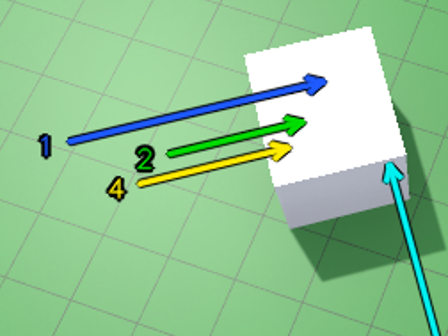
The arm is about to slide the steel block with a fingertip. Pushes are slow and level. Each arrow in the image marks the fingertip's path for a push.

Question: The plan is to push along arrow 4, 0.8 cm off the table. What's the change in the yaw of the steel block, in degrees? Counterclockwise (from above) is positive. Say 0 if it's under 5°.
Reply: 0

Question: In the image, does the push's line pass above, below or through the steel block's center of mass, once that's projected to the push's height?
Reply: Through it

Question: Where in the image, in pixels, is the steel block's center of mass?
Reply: [329, 129]

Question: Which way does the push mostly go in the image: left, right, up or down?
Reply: right
